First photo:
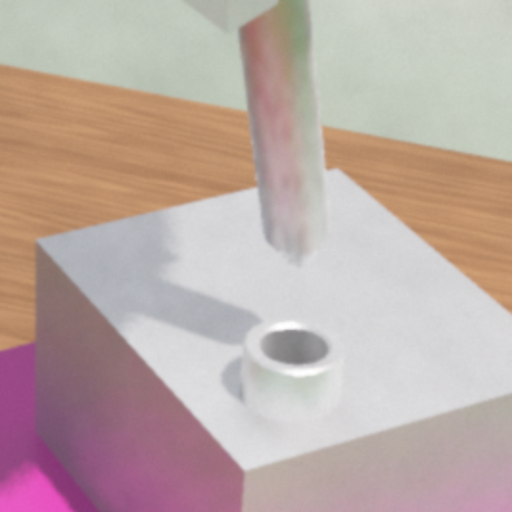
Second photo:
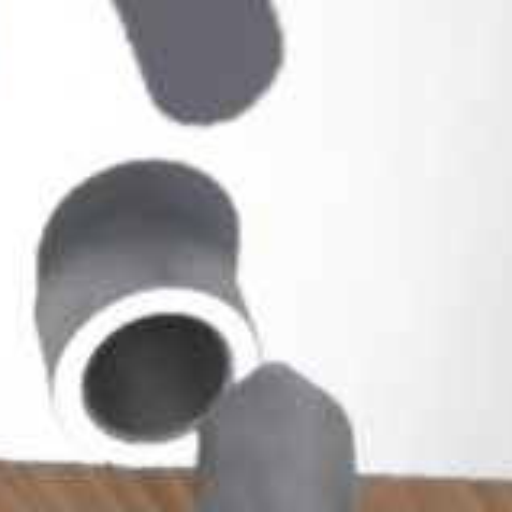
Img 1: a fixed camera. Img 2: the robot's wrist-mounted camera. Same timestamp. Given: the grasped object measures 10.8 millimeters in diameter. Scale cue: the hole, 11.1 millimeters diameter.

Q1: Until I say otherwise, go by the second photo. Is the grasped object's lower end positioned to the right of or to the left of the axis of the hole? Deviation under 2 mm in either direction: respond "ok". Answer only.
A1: Right
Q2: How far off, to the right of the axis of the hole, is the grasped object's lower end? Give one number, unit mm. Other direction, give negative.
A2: 8
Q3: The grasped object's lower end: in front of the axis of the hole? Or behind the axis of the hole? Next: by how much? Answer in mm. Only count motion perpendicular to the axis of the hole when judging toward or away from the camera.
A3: In front, 4 mm
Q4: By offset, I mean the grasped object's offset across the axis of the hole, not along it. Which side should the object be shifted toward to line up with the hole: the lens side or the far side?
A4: the far side
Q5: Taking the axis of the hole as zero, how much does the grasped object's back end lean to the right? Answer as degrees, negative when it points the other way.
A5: -12
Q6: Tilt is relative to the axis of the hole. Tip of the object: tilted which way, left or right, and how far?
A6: 12° to the right
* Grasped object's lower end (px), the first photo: [300, 260]
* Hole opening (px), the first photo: [294, 343]
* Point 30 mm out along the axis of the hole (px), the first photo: [308, 179]
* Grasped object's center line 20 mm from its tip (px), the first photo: [289, 161]
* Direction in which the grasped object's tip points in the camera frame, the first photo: [0.15, 0.70, 0.69]
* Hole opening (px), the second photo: [158, 379]
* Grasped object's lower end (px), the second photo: [274, 380]
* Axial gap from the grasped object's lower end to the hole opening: 10 mm
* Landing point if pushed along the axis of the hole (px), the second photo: [243, 295]
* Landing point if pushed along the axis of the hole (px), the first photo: [295, 313]
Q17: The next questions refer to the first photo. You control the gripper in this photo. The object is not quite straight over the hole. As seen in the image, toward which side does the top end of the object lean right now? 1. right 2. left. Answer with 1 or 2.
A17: 2
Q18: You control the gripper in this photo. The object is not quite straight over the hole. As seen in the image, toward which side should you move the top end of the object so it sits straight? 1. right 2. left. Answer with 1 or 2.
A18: 1
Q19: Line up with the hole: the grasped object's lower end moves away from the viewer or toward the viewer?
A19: Toward
